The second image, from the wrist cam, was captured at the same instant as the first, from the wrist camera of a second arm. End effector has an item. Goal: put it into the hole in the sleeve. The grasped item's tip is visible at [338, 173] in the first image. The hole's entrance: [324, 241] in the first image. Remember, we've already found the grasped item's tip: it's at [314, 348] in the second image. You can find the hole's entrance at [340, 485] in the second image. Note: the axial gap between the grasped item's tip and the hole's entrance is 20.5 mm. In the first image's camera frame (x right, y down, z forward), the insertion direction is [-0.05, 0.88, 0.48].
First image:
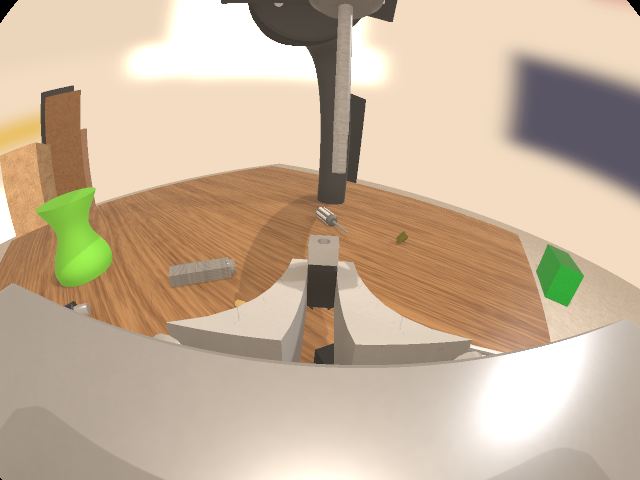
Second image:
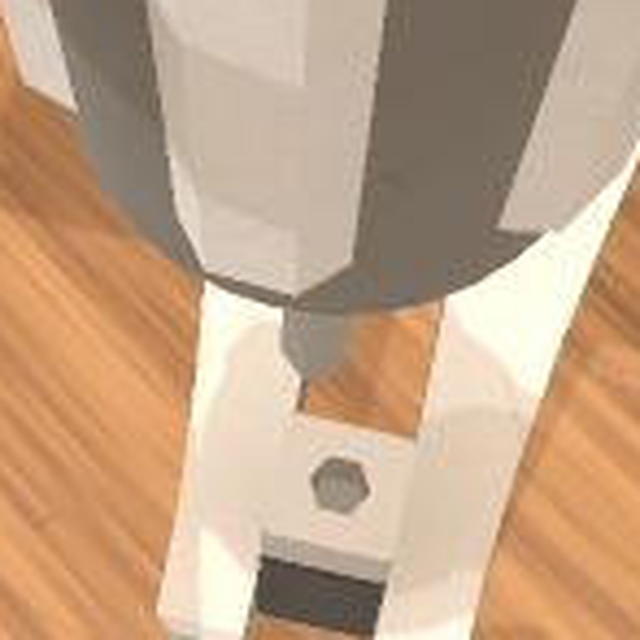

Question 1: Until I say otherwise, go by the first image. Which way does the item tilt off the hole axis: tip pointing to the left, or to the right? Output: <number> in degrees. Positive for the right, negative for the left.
1
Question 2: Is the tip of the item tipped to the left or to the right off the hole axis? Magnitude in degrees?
right, 1°
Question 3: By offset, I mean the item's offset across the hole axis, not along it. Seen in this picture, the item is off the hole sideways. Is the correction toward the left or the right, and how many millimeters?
Toward the left, 2.9 mm
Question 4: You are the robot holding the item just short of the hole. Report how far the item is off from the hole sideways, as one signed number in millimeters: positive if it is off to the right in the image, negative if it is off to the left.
+2.9 mm
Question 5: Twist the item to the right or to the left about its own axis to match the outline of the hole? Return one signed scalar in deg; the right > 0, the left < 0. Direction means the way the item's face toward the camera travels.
-19
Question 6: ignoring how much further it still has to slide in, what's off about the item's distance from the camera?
it's too close
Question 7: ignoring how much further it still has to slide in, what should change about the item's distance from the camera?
make it farther
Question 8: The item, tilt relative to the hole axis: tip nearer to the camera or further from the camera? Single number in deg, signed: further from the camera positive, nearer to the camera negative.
-7
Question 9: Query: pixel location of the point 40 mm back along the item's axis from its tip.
[344, 32]
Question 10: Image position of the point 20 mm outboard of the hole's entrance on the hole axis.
[327, 173]
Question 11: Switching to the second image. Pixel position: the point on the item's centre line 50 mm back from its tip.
[338, 60]
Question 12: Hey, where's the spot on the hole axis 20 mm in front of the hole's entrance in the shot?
[356, 385]
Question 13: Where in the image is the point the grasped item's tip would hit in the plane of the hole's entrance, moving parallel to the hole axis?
[302, 454]
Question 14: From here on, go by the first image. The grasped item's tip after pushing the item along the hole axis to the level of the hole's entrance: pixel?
[333, 244]
